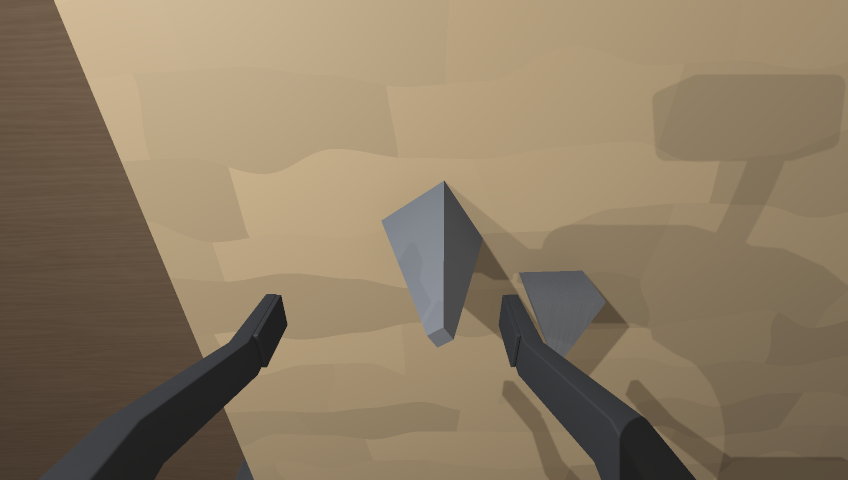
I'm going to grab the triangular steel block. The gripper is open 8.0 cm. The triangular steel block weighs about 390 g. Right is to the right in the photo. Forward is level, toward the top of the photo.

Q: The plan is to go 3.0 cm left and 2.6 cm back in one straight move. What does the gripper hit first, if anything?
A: Nothing
